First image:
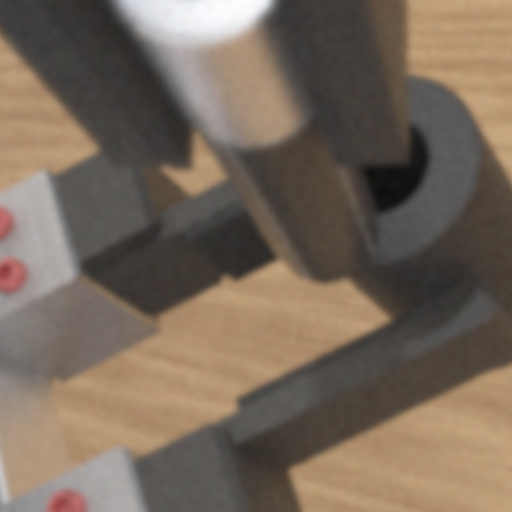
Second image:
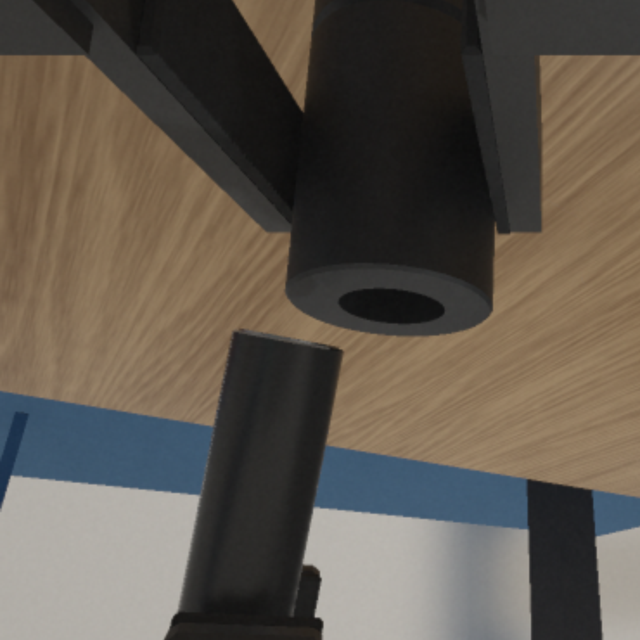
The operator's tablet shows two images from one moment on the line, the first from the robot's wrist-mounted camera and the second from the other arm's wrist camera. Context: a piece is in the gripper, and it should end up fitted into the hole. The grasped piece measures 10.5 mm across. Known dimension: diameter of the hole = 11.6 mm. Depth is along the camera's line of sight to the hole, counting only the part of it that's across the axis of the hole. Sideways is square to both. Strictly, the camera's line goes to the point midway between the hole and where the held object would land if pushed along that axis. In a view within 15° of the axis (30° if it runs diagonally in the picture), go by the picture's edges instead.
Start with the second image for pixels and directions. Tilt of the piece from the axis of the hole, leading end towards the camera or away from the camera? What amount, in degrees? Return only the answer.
15.8 degrees towards
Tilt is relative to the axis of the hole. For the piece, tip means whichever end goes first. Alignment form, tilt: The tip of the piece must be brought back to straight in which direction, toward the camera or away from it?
The tip must be brought back 15.8° away from the camera.
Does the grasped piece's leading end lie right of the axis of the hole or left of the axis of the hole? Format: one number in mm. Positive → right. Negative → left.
-9.9
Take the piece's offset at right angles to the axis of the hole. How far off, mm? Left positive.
9.9 mm
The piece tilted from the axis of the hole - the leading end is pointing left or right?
Right
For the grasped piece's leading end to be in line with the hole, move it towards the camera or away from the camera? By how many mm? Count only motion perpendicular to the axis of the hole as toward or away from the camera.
3.4 mm away
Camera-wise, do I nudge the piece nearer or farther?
farther
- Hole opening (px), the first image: (379, 165)
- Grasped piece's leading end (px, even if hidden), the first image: (327, 234)
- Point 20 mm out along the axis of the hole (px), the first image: (288, 55)
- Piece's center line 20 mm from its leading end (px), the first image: (283, 144)
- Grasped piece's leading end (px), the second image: (290, 337)
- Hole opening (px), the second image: (392, 307)
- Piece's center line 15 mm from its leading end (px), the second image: (261, 485)
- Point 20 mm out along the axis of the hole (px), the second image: (381, 488)
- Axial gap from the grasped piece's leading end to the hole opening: 5.5 mm
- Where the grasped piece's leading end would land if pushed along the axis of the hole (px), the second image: (295, 285)
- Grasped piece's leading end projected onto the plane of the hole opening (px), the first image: (351, 257)
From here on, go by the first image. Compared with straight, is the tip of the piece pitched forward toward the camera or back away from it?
The tip is pitched back away from the camera.
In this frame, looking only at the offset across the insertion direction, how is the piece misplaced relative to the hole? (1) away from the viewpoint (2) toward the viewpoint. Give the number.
2
